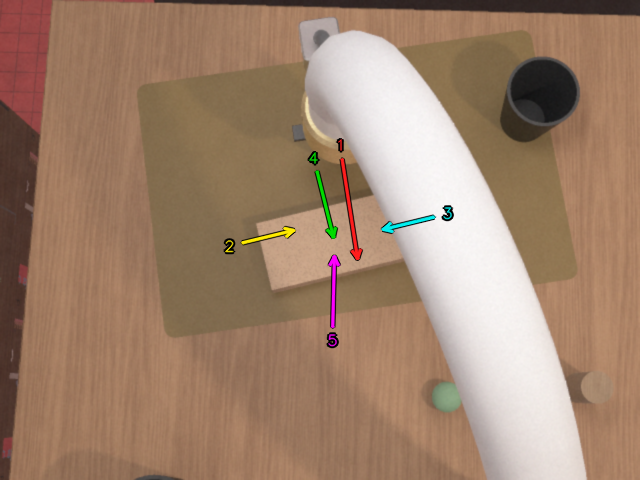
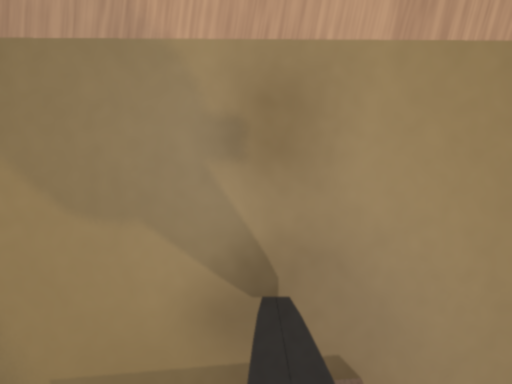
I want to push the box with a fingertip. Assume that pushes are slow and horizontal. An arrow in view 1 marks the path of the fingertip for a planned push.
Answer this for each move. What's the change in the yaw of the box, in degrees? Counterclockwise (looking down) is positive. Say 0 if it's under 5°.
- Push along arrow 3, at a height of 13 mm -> 0
